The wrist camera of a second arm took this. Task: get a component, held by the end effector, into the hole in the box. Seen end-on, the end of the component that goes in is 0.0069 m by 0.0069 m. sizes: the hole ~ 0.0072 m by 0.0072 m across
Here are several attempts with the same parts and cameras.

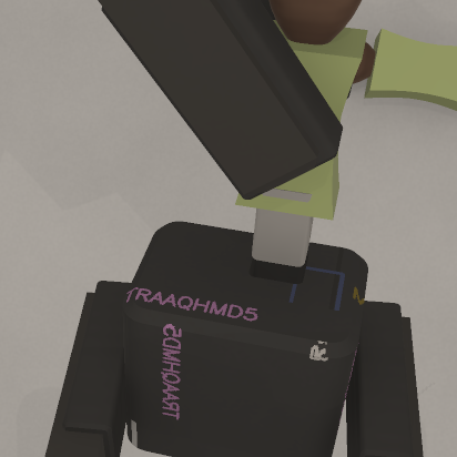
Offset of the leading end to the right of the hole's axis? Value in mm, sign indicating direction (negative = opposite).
0

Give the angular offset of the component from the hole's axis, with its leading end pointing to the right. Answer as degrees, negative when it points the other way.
0
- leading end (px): (281, 248)
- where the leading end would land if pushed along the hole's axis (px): (279, 263)
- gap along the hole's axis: 3 mm

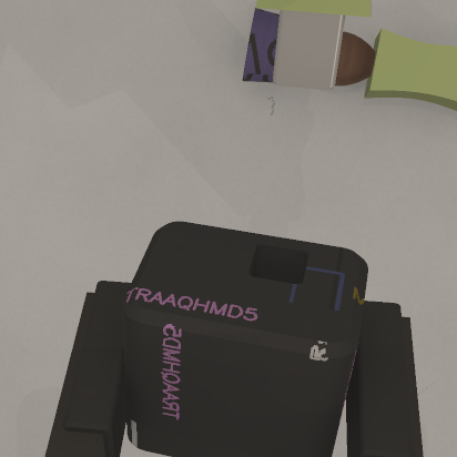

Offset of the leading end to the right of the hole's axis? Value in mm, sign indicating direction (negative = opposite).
0
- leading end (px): (304, 77)
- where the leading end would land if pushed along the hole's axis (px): (281, 255)
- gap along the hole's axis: 26 mm

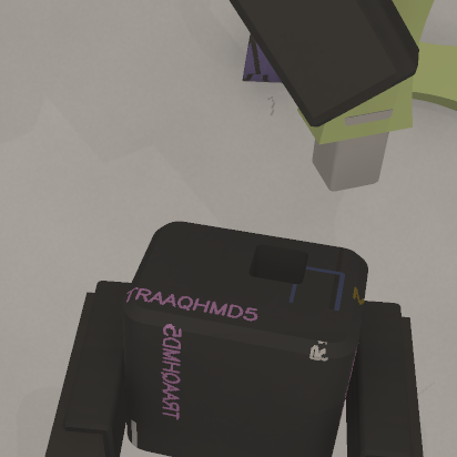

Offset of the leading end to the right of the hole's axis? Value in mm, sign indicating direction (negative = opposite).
+7

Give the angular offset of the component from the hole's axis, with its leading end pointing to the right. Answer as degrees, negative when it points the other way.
0
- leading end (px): (344, 171)
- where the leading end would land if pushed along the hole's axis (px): (332, 238)
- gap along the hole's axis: 11 mm

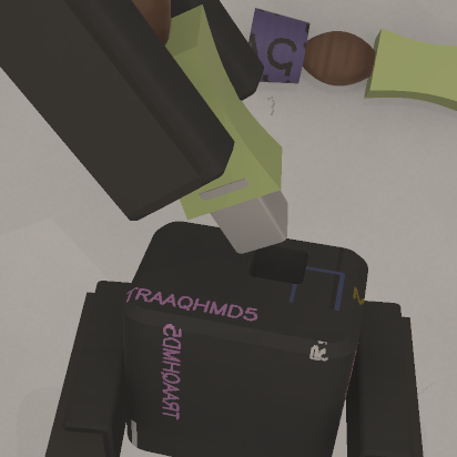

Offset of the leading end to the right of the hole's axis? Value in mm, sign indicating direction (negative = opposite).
-3

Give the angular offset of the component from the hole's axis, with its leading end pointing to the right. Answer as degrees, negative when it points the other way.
+28
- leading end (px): (263, 228)
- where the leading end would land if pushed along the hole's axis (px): (258, 275)
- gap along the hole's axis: 8 mm

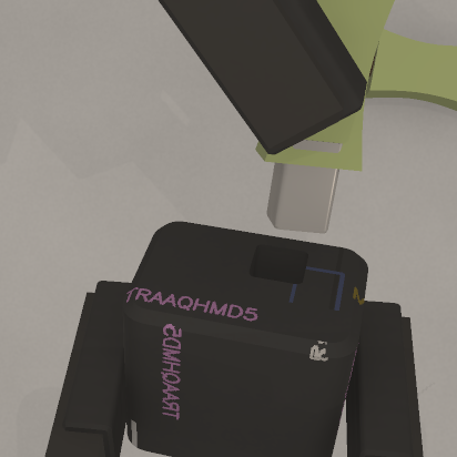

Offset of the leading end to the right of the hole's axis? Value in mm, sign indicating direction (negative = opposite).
+1

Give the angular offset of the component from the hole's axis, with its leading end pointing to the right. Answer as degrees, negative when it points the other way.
-2
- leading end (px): (296, 224)
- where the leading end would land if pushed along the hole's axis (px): (290, 265)
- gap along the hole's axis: 7 mm

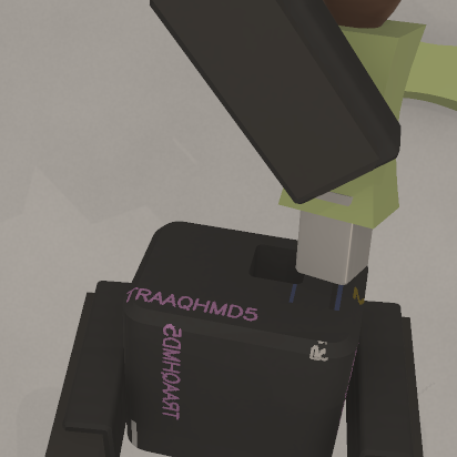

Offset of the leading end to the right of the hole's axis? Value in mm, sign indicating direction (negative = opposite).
+7

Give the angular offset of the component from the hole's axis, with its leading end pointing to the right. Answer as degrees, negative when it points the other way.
+4
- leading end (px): (331, 268)
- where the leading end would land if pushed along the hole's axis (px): (325, 301)
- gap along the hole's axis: 5 mm

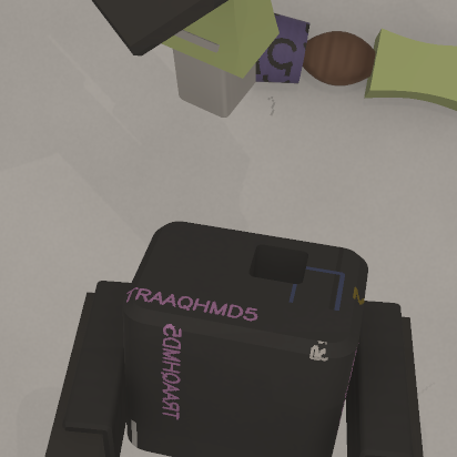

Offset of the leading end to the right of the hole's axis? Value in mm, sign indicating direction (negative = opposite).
-10

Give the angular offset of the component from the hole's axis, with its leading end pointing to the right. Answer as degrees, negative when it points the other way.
+4
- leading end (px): (217, 89)
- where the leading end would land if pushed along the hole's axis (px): (208, 250)
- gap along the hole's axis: 24 mm

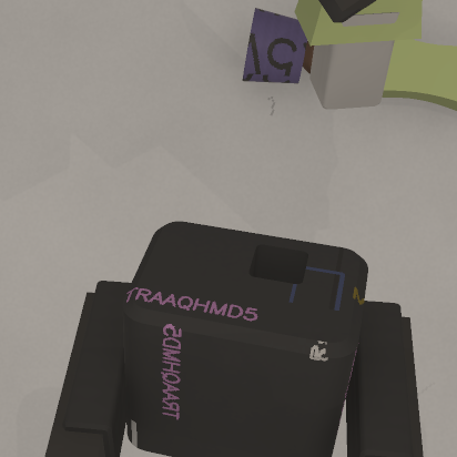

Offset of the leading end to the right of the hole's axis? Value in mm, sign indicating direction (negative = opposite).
+5

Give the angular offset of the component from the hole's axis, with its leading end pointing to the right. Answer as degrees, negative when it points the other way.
-1
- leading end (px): (344, 91)
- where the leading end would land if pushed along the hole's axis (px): (316, 256)
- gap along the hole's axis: 24 mm
